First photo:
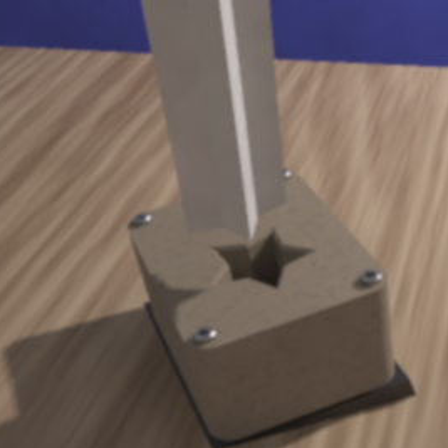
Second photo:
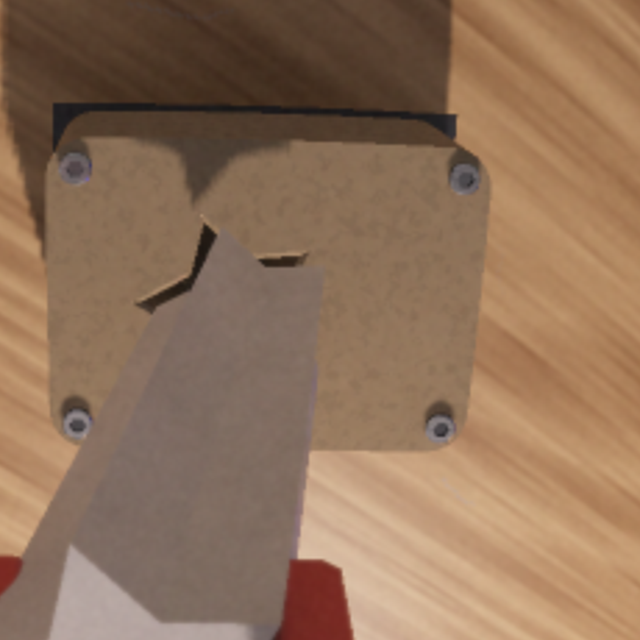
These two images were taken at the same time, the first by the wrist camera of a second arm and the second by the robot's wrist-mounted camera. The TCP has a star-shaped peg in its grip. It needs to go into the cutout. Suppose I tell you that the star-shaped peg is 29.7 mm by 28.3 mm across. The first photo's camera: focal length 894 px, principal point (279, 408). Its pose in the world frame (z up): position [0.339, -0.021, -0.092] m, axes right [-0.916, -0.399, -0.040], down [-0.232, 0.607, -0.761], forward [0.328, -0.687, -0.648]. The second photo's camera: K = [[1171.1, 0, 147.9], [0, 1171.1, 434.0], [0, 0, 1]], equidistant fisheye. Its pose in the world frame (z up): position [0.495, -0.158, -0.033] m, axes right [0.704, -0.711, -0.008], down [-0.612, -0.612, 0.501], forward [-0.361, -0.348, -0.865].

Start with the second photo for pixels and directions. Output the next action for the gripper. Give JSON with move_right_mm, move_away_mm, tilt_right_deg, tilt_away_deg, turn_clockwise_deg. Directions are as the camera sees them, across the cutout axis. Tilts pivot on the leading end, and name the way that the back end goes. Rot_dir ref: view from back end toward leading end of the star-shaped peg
{"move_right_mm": -2.9, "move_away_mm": 3.4, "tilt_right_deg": 9, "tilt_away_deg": 2, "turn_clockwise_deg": 0}
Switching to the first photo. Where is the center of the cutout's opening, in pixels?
(257, 259)
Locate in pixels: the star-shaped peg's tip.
(232, 208)
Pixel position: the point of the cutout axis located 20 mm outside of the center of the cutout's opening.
(246, 199)
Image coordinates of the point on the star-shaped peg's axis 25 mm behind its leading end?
(221, 133)
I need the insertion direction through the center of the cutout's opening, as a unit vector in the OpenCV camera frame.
[0.14, 0.73, 0.67]
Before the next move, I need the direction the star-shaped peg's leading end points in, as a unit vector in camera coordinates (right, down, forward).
[0.08, 0.62, 0.78]
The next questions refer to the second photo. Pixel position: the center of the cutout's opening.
(228, 304)
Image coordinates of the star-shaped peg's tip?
(247, 312)
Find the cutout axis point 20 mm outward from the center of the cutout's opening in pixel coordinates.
(235, 339)
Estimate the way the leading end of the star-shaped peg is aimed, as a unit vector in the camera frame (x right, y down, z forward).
[0.17, -0.40, 0.90]
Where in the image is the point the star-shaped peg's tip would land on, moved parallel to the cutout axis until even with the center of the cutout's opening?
(240, 283)
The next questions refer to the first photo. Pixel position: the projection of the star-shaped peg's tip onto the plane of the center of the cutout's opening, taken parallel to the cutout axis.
(242, 259)
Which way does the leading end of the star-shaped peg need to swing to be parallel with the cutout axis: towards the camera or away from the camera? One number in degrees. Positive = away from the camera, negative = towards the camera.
-9
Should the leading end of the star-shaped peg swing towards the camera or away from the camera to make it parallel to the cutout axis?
towards
